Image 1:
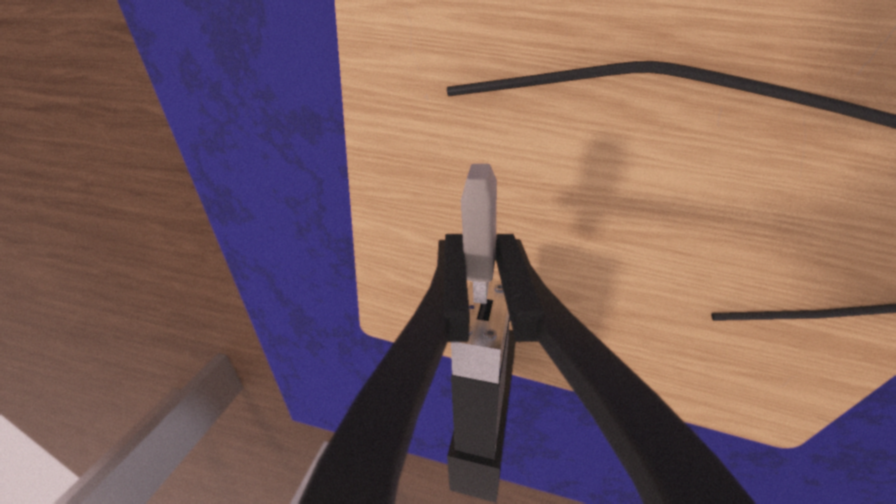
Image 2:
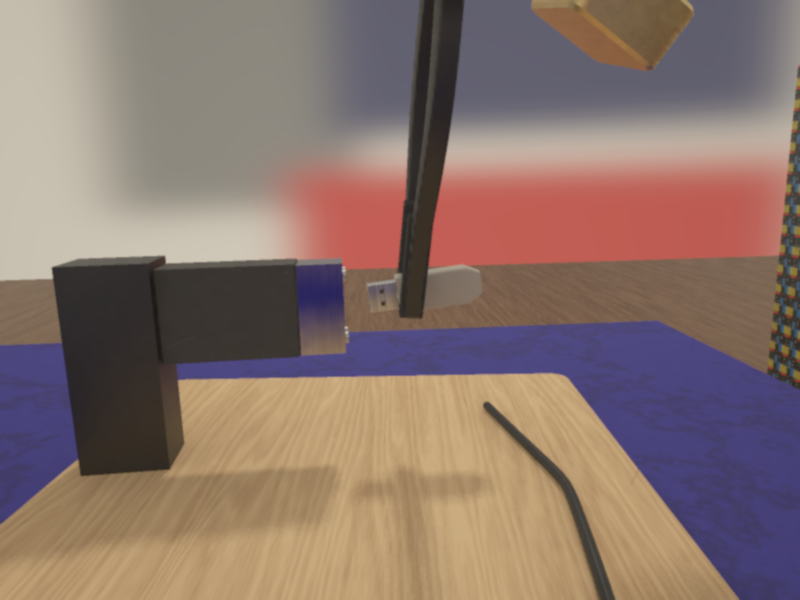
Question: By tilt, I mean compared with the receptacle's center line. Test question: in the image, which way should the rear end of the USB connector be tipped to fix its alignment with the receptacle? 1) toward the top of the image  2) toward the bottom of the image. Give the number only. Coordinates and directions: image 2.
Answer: 2
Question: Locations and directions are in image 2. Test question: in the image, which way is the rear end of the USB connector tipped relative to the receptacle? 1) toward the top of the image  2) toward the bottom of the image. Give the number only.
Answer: 1
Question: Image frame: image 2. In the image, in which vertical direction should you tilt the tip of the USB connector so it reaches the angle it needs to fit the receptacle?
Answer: Up
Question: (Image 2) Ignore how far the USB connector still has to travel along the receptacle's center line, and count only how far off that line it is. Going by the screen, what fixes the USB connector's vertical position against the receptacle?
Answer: Bring it lower
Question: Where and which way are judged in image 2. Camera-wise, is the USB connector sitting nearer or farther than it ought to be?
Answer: farther
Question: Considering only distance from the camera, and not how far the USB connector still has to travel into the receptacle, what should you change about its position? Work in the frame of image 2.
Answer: Move it closer to the camera
